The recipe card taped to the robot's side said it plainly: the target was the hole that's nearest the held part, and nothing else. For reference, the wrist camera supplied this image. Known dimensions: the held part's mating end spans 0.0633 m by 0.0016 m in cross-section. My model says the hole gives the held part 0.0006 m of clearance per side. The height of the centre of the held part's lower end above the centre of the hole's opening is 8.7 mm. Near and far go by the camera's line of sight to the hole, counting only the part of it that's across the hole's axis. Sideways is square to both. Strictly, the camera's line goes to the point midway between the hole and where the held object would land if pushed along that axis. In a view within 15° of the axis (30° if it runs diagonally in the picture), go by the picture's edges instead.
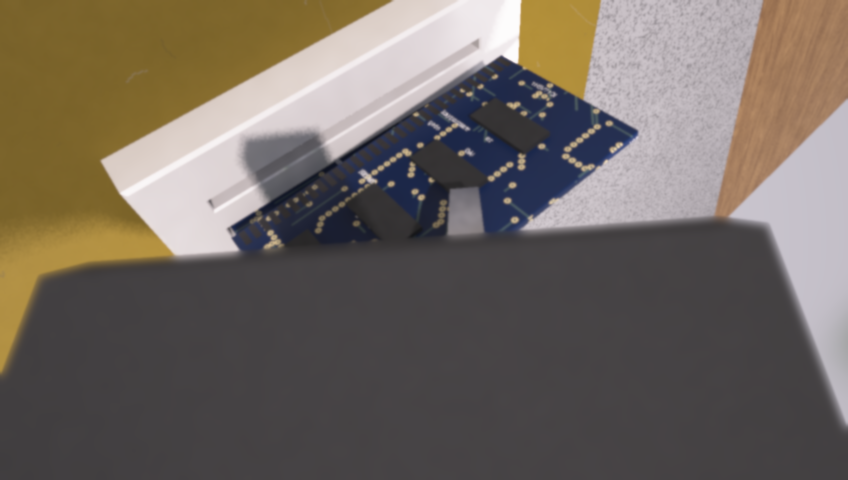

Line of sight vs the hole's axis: 47 degrees
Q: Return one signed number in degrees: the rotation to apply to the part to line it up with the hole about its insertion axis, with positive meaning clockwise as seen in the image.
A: 3
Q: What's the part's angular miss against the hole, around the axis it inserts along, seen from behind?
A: 3 degrees counterclockwise
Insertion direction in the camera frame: [-0.61, -0.62, 0.49]
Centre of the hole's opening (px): [356, 118]
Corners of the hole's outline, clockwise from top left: [208, 201], [480, 38], [480, 49], [215, 210]
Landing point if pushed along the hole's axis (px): [351, 118]
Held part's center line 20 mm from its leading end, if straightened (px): [442, 205]
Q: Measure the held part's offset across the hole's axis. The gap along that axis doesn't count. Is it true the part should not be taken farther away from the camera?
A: No
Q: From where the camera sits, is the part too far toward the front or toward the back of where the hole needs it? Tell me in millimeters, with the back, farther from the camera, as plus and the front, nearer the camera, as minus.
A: -1 mm
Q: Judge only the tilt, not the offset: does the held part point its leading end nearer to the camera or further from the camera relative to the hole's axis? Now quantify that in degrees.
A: Further, 6 degrees
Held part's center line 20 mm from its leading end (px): [440, 197]
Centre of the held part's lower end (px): [376, 142]
